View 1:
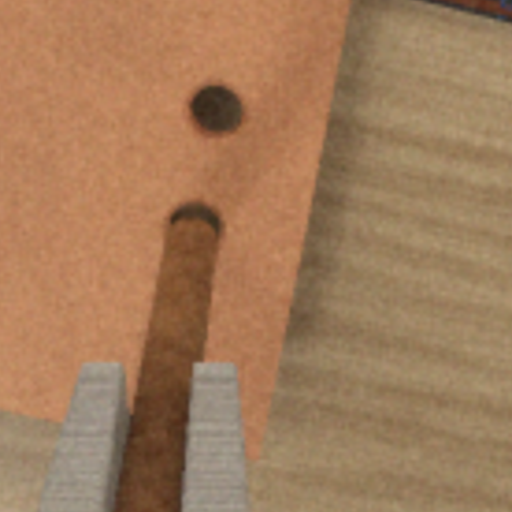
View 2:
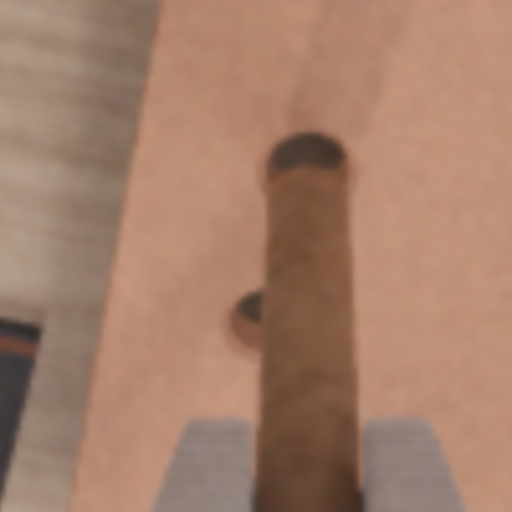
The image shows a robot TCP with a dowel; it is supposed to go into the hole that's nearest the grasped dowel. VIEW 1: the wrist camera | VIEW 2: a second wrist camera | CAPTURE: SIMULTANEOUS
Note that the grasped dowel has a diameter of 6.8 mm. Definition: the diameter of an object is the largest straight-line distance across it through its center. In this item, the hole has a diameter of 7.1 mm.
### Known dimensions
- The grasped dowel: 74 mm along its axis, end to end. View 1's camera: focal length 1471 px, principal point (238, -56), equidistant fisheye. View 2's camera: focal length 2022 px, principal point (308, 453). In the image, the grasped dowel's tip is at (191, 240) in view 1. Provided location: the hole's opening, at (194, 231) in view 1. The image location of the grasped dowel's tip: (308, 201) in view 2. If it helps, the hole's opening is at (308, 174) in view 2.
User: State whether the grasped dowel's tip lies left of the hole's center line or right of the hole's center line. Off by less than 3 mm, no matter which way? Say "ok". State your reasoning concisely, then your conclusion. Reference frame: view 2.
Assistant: Leading end at (308, 201), hole at (308, 174)
Gap along the axis ≈ 4.1 mm
Pushed straight in, it lands at (307, 174)
Its miss has a component of 0.4 px left
Scale that way ≈ 12.05 px/mm
Offset = 0.4 / 12.05 = 0.0 mm
Answer: ok
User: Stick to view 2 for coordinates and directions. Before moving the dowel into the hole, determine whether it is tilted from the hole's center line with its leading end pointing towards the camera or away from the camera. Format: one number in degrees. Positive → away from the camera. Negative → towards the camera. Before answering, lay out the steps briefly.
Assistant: If it were straight, the dowel would be seen about 33° from end-on
It's seen about 25° from end-on
Its tail end leans 33 - 25 = 8° towards the camera, so its leading end points away from the camera
Answer: 8
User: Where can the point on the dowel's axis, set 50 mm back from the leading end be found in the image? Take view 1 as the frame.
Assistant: (158, 454)
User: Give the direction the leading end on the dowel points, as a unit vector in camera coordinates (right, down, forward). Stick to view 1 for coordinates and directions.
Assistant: [0.04, -0.23, 0.97]
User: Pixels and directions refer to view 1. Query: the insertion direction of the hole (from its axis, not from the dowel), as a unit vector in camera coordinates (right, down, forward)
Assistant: [0.06, -0.09, 0.99]
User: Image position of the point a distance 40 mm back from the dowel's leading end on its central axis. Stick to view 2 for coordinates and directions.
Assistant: (308, 462)
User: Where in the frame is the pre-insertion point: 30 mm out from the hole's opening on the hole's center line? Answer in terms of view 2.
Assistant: (314, 399)
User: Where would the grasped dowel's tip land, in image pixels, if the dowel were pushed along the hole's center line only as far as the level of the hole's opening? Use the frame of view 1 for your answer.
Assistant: (194, 231)
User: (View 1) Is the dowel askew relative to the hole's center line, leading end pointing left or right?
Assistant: left
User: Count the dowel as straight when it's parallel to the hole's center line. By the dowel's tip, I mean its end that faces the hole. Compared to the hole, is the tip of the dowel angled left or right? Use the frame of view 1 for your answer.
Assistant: Left.
